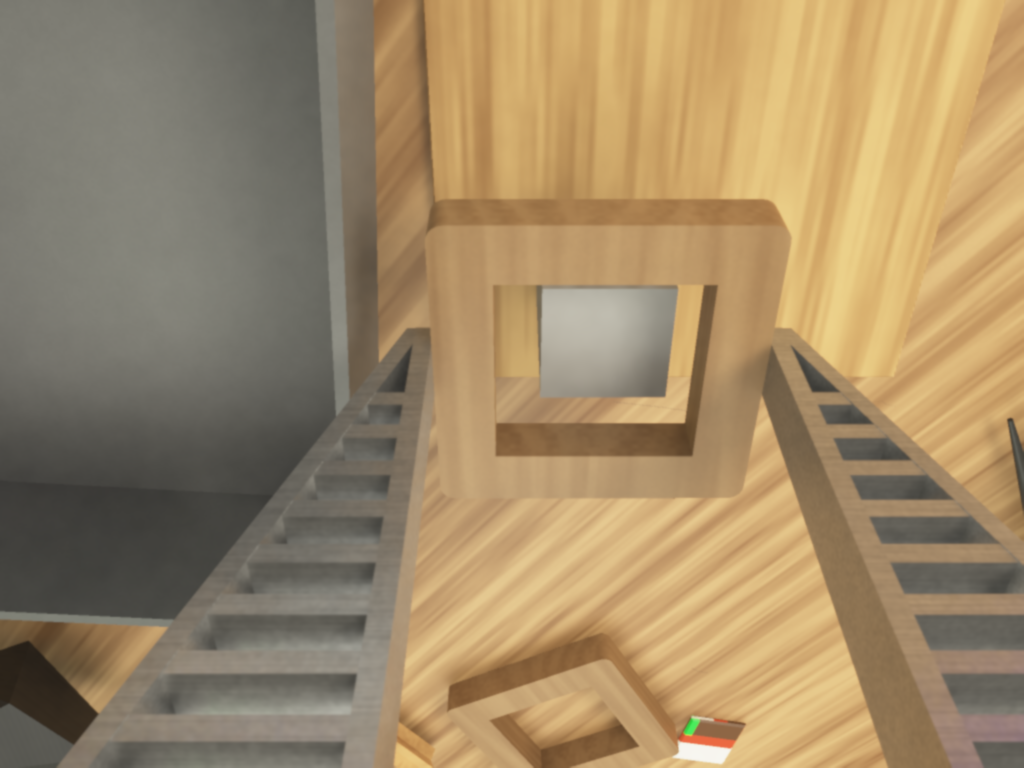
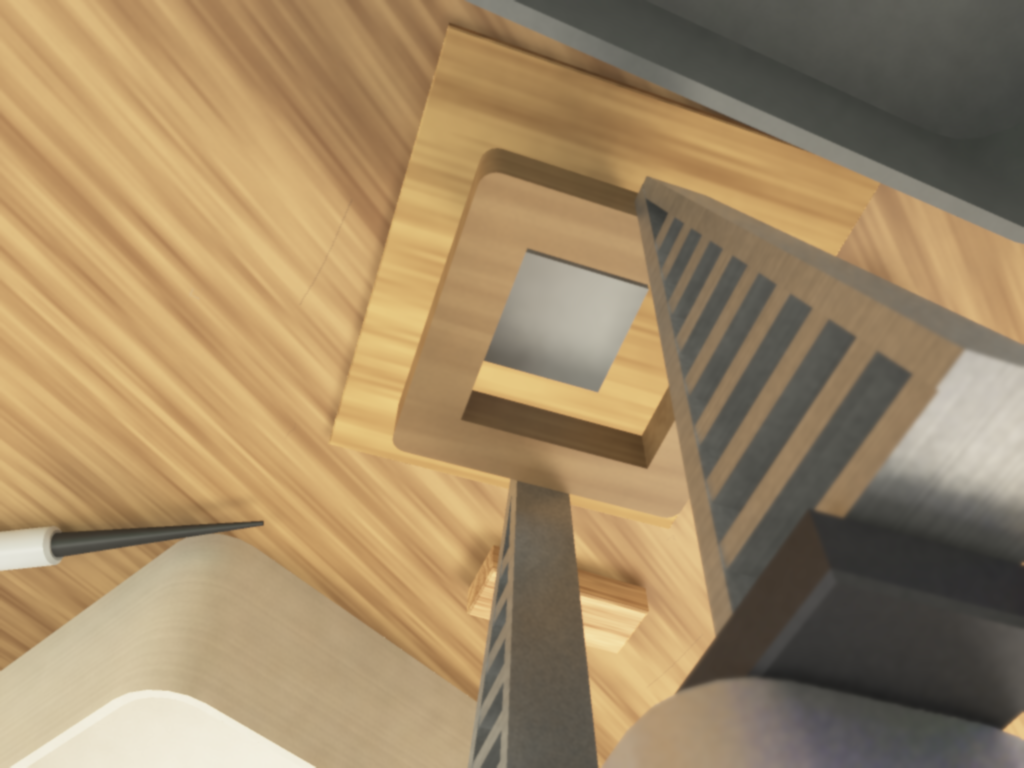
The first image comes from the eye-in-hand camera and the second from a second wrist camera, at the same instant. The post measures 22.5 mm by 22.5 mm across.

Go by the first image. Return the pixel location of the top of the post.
(606, 345)
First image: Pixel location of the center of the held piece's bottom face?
(595, 344)
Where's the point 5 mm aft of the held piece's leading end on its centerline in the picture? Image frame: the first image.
(597, 361)
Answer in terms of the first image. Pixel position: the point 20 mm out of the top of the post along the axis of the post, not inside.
(616, 417)
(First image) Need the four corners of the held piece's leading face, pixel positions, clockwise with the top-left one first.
(428, 198), (780, 198), (731, 464), (444, 464)
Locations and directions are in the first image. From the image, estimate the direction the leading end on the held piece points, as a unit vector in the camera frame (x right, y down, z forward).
[0.00, -0.59, 0.81]
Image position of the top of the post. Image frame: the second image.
(561, 325)
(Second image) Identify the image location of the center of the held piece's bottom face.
(588, 336)
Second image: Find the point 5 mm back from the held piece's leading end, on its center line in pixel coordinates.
(590, 353)
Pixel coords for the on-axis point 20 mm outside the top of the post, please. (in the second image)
(566, 395)
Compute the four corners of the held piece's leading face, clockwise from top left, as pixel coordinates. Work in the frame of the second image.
(485, 142), (809, 247), (668, 486), (394, 414)
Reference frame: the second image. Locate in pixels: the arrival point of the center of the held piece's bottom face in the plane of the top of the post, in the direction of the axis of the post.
(586, 319)
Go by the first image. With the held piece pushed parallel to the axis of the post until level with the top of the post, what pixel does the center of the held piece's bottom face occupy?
(593, 327)
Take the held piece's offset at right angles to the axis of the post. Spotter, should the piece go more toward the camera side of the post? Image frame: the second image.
No
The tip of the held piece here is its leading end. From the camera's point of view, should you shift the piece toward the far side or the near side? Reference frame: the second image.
The far side
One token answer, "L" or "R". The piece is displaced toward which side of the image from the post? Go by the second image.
R
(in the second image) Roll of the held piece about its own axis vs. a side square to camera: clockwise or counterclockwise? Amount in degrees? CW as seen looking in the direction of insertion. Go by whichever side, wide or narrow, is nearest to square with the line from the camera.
27° clockwise
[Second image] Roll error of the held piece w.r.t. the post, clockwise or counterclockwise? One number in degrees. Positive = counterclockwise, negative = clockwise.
0
